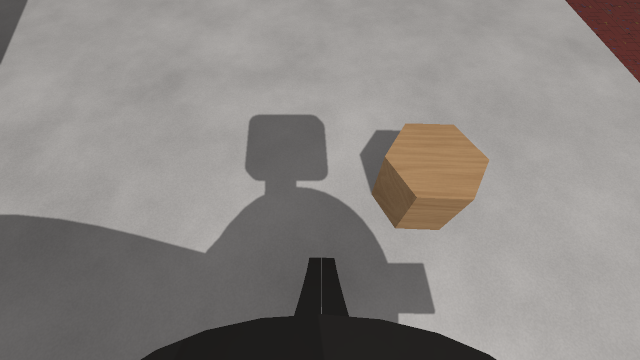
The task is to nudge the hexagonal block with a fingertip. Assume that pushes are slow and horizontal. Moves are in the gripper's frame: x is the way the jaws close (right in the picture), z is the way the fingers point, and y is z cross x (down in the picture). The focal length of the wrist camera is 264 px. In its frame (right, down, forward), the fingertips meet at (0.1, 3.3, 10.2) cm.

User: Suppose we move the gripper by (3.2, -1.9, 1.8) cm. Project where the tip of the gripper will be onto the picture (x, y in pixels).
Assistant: (396, 205)

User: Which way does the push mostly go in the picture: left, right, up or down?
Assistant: right

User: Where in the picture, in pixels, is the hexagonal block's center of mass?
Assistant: (422, 179)

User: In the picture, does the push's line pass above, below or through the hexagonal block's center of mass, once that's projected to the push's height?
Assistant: Through it

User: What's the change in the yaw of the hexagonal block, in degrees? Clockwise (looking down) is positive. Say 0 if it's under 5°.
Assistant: 0

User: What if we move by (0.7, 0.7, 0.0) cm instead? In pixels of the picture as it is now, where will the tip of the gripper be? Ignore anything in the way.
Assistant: (339, 282)

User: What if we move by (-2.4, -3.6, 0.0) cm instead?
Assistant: (256, 174)

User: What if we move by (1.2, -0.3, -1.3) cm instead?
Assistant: (356, 279)
